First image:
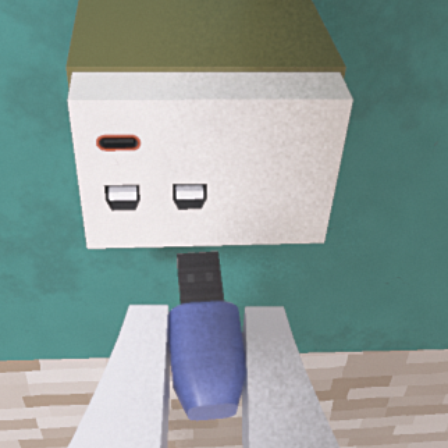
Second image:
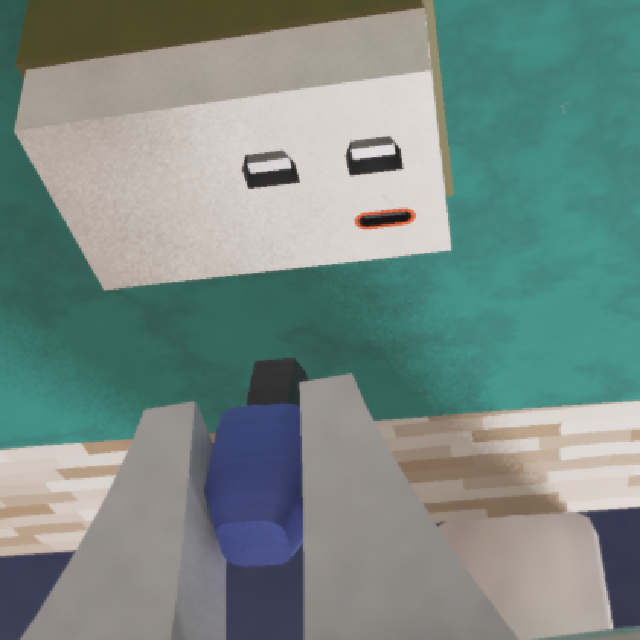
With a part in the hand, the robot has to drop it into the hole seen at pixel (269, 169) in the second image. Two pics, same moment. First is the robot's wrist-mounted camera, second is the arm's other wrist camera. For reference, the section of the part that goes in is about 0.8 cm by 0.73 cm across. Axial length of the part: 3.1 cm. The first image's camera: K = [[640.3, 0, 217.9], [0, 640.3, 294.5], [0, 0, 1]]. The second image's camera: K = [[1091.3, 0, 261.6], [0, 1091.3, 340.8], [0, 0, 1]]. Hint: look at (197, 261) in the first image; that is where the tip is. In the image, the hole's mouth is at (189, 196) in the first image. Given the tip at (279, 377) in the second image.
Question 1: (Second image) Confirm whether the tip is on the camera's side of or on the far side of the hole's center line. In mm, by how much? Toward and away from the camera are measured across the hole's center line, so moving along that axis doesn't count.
far side, 7.7 mm
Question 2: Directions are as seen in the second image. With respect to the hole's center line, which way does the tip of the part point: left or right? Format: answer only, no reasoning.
right
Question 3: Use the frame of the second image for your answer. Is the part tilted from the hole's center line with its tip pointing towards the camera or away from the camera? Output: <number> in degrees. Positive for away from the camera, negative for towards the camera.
17
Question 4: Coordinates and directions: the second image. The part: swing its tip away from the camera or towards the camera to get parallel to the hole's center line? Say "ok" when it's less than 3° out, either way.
towards
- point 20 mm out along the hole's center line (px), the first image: (194, 250)
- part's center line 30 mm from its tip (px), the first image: (212, 409)
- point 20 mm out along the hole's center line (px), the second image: (267, 274)
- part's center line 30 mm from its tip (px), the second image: (254, 540)
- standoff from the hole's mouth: 32.6 mm
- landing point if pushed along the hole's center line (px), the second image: (282, 202)
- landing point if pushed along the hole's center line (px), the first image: (188, 168)
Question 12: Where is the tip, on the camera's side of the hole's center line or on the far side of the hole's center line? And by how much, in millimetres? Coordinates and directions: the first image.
camera's side, 7.9 mm
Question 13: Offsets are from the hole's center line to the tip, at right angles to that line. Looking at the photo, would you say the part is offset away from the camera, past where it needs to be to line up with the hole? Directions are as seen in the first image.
No
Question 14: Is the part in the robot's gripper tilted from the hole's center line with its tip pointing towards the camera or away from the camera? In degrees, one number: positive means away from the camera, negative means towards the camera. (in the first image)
-18
